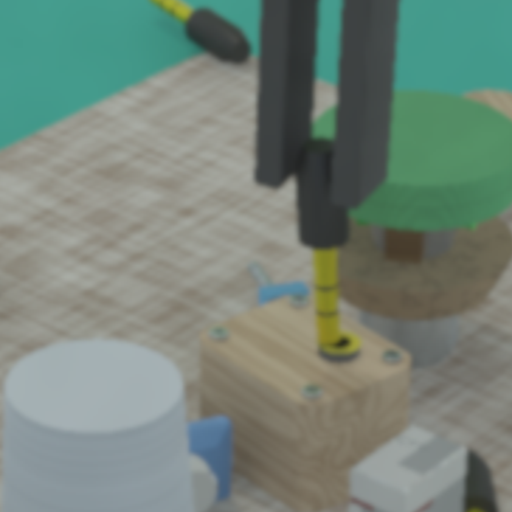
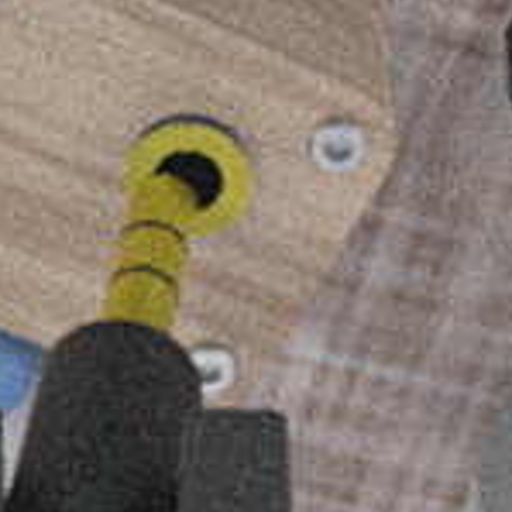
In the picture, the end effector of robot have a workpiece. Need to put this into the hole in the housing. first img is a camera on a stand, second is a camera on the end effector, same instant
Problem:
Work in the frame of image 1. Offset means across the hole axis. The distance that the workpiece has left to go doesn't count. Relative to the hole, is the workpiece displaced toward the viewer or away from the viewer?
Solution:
Toward the viewer

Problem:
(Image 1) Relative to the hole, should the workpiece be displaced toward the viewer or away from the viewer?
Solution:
Away from the viewer

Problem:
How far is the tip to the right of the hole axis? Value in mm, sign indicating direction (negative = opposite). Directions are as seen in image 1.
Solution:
-2.6

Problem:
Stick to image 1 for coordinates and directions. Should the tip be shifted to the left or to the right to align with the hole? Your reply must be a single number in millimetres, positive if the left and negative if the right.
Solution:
-2.6

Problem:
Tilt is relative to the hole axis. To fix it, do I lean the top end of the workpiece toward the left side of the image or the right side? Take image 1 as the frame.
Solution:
Right side

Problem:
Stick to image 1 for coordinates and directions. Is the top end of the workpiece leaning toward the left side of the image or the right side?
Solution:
Left side
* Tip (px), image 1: [328, 340]
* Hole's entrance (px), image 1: [338, 342]
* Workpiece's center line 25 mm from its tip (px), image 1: [324, 255]
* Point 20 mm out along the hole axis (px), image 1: [341, 274]
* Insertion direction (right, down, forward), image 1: [-0.05, 0.80, 0.59]
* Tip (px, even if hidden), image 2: [164, 200]
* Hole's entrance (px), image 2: [187, 181]
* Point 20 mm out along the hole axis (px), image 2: [177, 292]
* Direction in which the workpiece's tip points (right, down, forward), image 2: [0.11, -0.49, 0.87]
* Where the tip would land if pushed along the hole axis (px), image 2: [164, 196]
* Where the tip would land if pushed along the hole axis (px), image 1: [328, 343]

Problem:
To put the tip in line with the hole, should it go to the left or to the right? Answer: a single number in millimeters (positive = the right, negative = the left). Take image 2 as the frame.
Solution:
2.0

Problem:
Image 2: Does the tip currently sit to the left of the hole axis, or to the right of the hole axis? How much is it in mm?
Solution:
2.0 mm left
